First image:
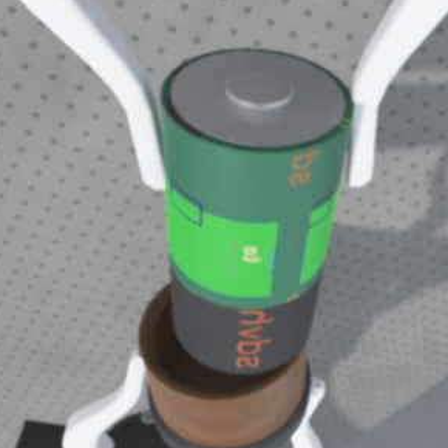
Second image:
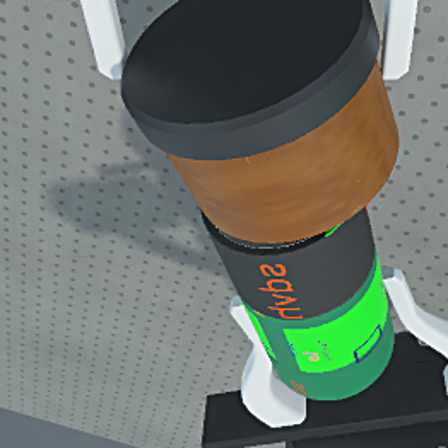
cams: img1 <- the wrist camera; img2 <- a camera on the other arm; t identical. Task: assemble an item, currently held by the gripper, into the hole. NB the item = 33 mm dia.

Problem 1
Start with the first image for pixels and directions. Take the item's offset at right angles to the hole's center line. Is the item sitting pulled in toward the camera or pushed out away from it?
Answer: Pulled in toward the camera, 3 mm.

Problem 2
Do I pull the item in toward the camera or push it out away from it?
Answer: Push it out away from the camera, 3 mm.

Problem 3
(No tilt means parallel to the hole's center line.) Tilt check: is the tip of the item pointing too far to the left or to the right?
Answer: left

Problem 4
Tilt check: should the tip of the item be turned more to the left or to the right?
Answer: right

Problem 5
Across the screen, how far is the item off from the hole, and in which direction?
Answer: 5 mm to the right

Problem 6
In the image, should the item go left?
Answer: Yes

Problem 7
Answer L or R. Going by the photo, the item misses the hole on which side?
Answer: R
